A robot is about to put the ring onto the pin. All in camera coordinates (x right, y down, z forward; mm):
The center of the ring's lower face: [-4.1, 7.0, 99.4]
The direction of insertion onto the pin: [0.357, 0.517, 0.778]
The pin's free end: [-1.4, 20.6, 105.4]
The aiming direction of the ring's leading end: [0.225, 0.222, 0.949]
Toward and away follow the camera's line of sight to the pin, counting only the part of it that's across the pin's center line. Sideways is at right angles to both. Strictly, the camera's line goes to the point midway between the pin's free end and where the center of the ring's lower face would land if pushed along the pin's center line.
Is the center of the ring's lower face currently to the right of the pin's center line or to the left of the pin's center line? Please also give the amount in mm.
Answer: right, 6.5 mm

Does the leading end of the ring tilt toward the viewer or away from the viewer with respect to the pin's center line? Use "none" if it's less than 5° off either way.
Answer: away

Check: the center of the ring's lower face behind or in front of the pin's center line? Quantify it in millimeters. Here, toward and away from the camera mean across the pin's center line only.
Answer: behind, 5.0 mm
